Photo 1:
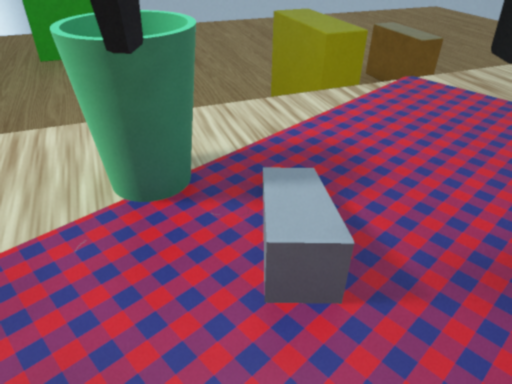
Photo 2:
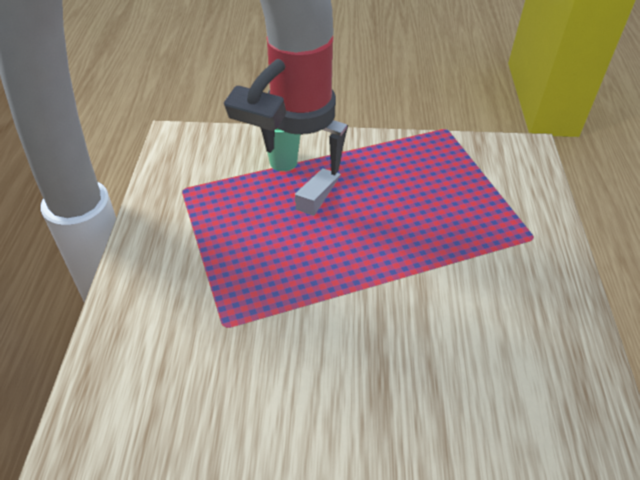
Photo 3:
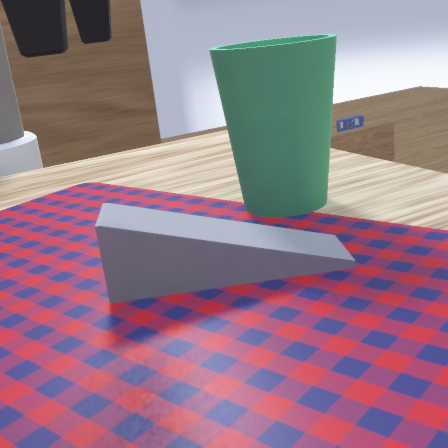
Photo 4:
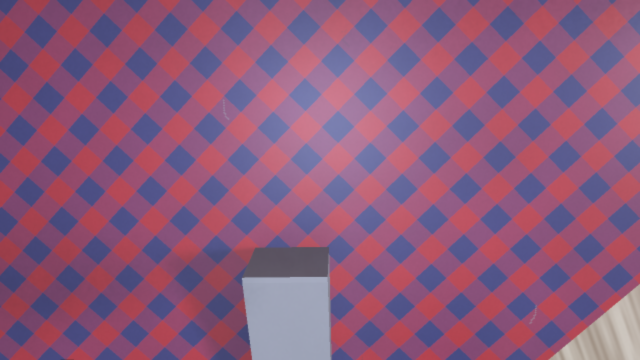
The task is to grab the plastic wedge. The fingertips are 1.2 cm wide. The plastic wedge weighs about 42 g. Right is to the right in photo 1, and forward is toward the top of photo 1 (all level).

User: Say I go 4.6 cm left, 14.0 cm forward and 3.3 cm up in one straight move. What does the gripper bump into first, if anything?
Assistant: Nothing
